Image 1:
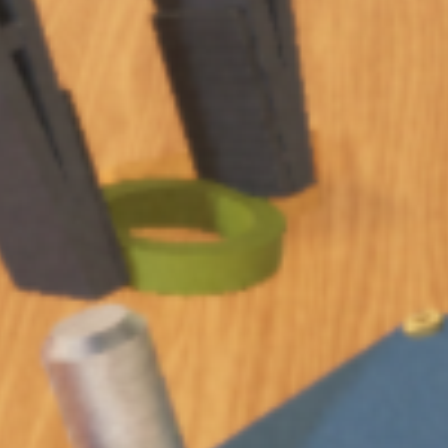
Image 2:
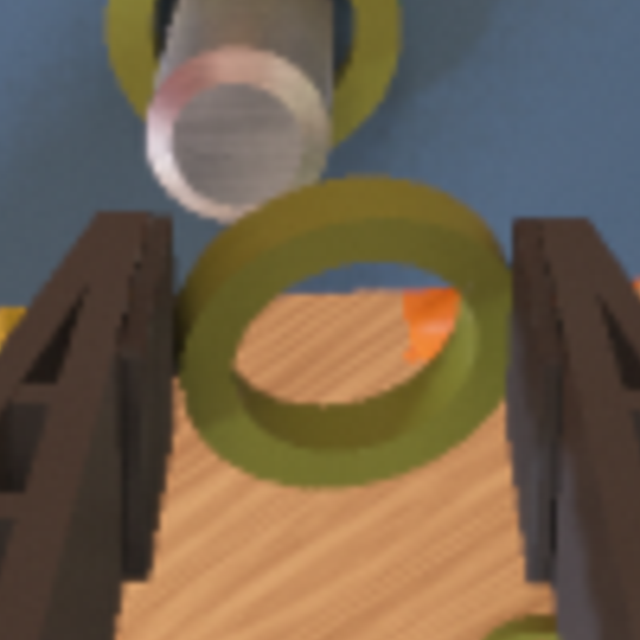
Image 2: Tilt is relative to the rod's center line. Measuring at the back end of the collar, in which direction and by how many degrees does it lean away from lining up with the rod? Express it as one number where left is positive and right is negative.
-13°

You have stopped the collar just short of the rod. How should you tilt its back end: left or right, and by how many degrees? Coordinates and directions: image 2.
Left, 13°

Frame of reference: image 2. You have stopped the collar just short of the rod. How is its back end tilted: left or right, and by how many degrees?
Right, 13°

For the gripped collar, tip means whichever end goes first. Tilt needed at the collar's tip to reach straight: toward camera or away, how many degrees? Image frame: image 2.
Away, 15°

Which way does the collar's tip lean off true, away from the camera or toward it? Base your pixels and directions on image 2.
Toward

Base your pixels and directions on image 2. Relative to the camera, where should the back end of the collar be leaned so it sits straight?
Toward the camera

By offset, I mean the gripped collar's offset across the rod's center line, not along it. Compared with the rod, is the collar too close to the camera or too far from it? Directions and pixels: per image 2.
Too far

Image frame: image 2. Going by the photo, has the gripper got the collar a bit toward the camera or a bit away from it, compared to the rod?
A bit away from the camera, 9 mm.

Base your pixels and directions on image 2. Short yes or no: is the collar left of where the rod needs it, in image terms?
No

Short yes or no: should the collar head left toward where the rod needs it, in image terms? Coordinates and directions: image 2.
Yes

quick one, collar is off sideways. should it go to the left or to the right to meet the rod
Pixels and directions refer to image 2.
to the left
